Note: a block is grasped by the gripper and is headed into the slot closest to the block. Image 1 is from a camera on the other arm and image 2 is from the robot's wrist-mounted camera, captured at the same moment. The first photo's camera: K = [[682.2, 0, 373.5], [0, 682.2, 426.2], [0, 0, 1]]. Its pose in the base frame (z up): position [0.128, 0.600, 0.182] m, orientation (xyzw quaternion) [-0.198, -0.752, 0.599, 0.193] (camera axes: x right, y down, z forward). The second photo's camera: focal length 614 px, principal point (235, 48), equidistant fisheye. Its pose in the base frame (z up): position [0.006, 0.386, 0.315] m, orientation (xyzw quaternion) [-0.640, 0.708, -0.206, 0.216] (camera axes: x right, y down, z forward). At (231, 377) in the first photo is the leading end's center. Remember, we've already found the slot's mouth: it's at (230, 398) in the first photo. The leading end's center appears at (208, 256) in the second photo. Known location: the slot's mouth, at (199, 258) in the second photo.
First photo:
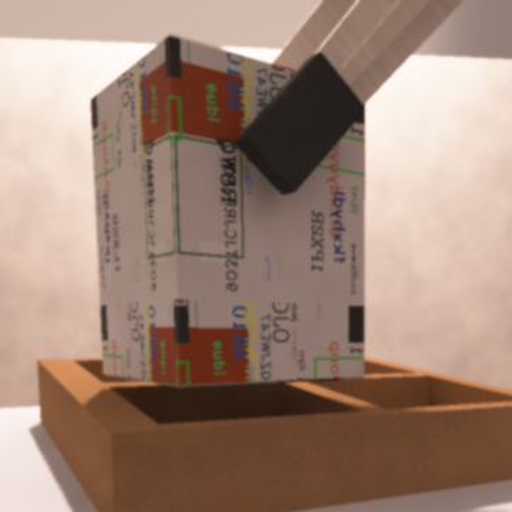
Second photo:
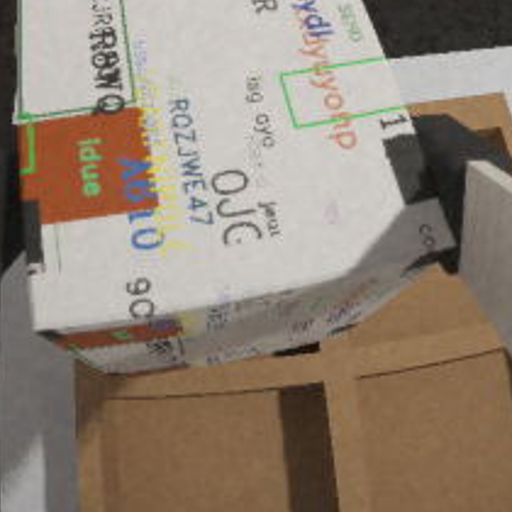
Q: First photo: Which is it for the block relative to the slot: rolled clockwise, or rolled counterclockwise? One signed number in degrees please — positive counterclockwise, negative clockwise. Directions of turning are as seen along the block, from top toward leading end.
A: 7

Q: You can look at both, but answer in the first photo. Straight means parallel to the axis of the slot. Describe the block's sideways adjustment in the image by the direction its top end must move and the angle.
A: Right, 2°

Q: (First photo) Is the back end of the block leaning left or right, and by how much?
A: Left, 2°

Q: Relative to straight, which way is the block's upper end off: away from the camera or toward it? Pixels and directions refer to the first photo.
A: Its upper end is off away from the camera.

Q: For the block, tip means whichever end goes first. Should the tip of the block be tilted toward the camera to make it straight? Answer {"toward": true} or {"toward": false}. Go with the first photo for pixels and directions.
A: {"toward": false}

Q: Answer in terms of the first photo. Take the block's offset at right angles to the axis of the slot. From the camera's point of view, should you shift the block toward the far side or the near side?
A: The near side

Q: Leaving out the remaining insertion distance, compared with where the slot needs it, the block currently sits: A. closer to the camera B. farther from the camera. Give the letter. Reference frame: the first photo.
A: B

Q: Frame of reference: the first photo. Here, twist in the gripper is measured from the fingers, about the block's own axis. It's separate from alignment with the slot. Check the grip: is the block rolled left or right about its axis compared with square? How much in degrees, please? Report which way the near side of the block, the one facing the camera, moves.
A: 12 degrees right
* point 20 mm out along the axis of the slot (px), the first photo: (231, 333)
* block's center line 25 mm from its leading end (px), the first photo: (229, 296)
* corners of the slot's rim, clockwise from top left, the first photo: (108, 386), (280, 380), (364, 411), (158, 424)
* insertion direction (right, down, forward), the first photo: [-0.05, 0.98, 0.21]
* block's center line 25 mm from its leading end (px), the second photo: (209, 227)
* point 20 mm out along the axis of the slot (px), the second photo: (192, 238)
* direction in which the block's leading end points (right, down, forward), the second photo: [-0.04, 0.57, 0.82]
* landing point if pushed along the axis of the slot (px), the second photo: (210, 261)
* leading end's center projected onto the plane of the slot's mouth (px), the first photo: (231, 396)

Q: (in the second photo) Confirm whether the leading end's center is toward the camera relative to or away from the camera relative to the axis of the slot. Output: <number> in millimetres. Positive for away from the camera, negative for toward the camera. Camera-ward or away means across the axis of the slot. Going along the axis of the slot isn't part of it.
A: -1.9
